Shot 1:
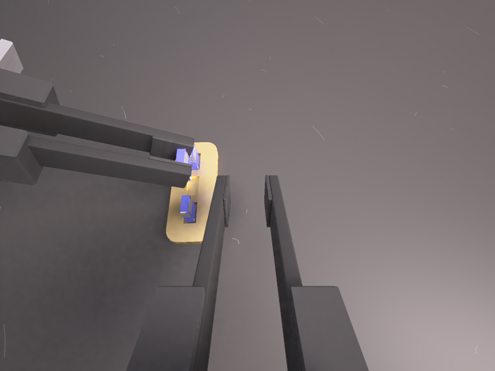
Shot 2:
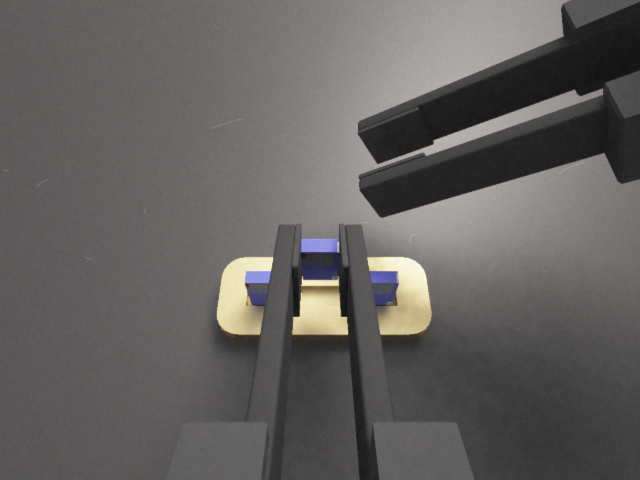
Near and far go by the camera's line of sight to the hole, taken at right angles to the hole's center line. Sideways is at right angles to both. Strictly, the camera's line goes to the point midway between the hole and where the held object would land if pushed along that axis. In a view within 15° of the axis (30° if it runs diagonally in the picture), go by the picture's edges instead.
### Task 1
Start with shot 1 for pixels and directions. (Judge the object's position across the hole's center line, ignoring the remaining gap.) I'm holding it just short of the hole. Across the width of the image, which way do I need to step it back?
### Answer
To the left.
